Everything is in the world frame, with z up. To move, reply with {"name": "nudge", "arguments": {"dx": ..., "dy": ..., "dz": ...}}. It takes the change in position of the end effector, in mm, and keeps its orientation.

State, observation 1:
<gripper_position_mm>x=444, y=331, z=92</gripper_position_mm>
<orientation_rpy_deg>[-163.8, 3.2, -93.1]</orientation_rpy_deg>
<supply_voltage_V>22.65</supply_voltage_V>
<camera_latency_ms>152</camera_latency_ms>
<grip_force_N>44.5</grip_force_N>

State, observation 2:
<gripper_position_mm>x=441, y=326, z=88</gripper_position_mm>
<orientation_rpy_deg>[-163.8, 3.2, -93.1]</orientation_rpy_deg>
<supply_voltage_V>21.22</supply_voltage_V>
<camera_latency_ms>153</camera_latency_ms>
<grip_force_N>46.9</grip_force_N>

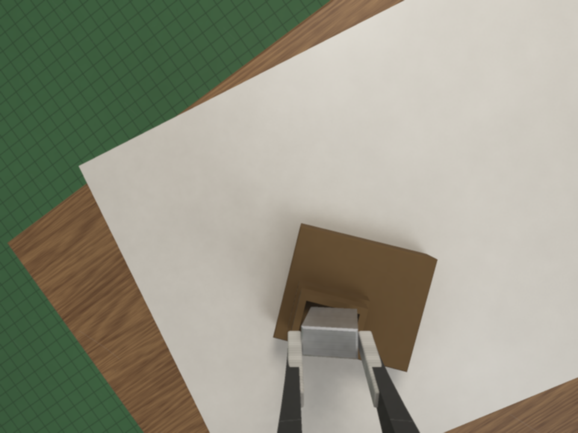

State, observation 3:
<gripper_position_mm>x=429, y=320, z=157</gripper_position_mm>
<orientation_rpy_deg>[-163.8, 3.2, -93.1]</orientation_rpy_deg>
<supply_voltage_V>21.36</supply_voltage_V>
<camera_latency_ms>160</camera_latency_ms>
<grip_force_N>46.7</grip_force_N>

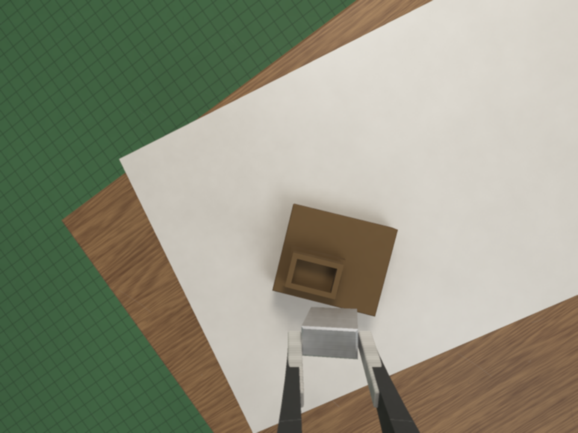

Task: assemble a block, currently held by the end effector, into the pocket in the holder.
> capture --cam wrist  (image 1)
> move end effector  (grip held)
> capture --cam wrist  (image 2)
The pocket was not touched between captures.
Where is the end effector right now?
x=429, y=320, z=157
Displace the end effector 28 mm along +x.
{"name": "nudge", "arguments": {"dx": 28, "dy": 0, "dz": 0}}
